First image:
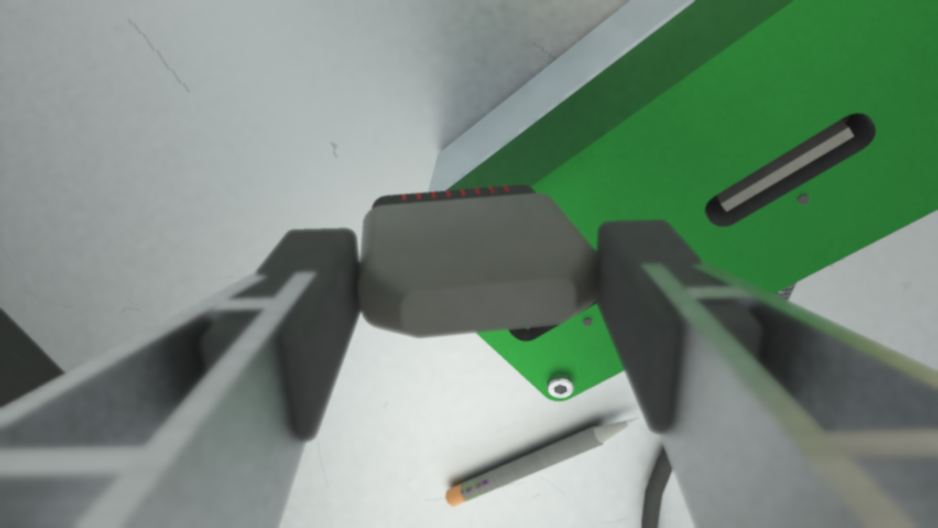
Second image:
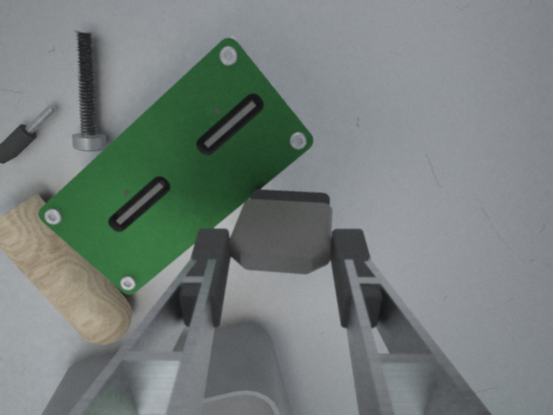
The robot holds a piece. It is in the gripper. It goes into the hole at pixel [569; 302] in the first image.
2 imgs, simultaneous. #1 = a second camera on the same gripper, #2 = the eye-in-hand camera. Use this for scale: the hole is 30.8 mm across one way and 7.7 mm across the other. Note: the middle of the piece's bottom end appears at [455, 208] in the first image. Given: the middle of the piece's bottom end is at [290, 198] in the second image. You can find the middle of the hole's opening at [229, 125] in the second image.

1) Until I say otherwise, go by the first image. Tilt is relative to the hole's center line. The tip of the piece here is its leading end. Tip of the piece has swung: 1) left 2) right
1
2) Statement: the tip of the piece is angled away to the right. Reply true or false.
false
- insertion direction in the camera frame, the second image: [-0.06, -0.34, 0.94]
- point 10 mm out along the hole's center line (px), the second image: [228, 129]
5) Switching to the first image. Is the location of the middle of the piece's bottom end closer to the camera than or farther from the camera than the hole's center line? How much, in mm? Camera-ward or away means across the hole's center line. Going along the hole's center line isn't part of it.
27 mm closer
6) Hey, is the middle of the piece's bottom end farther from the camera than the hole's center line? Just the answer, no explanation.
no
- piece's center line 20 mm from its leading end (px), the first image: [469, 248]
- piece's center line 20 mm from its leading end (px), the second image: [284, 227]
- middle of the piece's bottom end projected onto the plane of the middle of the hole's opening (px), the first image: [458, 188]
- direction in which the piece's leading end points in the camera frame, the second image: [0.14, -0.52, 0.84]
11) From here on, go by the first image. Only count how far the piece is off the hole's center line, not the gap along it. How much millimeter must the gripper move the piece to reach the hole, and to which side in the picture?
23 mm to the right
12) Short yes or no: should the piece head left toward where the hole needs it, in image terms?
No
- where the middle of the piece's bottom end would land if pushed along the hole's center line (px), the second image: [288, 192]
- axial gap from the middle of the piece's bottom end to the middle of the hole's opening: 8 mm
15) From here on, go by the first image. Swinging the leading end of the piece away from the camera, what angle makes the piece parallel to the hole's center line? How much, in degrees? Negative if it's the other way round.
-12
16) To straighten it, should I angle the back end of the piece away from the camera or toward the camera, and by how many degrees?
Away from the camera, 12 degrees
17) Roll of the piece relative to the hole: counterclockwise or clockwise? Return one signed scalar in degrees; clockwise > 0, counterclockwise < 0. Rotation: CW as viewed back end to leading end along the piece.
39
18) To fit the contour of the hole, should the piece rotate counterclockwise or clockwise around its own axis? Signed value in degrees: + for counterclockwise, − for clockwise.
39
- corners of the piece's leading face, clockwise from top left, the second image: [251, 188], [330, 192], [329, 208], [252, 204]
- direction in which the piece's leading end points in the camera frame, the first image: [-0.13, -0.39, 0.91]
